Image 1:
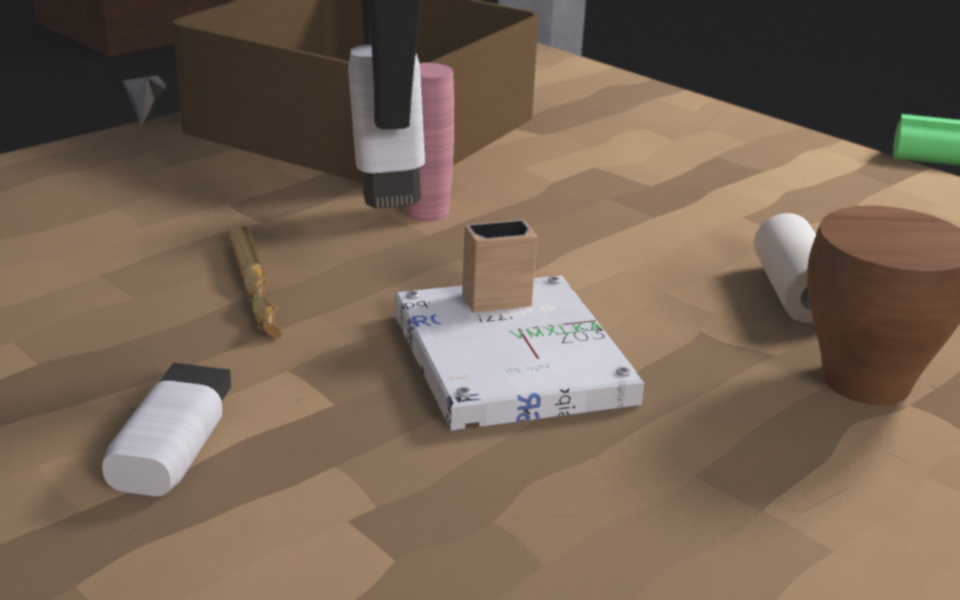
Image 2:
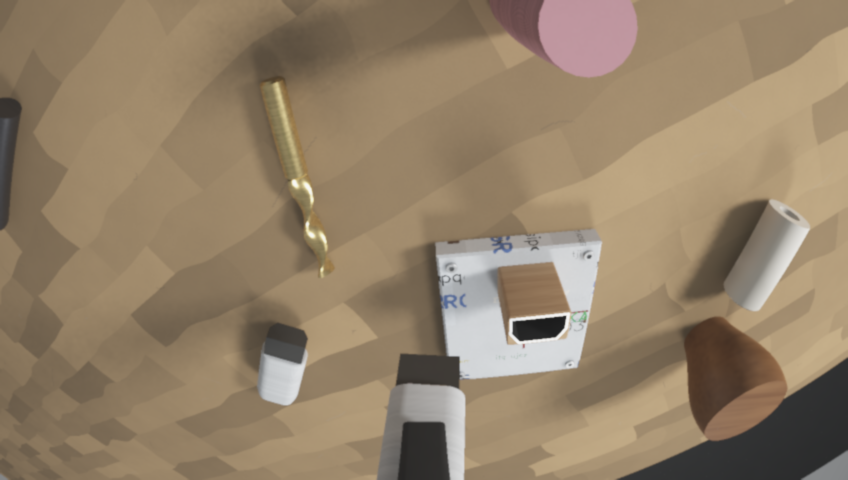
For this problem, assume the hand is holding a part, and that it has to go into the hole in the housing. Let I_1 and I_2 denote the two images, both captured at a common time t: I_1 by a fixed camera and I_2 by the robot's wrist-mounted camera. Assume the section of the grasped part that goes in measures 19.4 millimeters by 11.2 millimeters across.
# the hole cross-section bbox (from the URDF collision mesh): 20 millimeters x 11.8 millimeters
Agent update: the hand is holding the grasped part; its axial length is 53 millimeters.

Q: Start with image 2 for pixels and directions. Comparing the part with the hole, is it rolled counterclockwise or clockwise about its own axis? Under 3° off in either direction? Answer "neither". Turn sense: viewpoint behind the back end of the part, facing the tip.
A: Clockwise
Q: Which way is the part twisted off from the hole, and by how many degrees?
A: Clockwise, 6°
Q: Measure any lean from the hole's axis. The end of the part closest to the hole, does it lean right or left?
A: It leans right.
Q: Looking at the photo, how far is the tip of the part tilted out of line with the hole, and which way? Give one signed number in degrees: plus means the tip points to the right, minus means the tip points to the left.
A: 4°
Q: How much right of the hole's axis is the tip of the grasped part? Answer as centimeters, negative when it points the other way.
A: -3.89
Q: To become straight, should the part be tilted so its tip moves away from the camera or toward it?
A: It should be tilted so its tip moves toward the camera.
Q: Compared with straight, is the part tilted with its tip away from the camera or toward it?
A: It's tilted with its tip away from the camera.
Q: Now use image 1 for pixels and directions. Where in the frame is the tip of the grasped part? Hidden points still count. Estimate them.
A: [393, 200]
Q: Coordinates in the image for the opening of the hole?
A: [500, 229]
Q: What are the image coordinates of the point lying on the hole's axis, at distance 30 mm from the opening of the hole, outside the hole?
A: [504, 151]
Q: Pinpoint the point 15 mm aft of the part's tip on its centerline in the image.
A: [390, 160]
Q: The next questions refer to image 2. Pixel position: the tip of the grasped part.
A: [429, 365]
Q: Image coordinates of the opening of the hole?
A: [538, 329]
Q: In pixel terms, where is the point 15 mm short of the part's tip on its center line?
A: [426, 401]
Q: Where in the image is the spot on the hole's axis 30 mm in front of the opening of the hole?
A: [555, 397]
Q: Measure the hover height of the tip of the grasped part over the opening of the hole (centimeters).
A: 1.39
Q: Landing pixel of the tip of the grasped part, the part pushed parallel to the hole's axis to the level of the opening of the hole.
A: [429, 335]
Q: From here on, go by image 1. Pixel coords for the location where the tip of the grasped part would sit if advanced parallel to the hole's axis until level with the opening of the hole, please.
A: [392, 237]
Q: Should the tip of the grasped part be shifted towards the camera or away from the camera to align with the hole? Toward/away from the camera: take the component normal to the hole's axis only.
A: Away
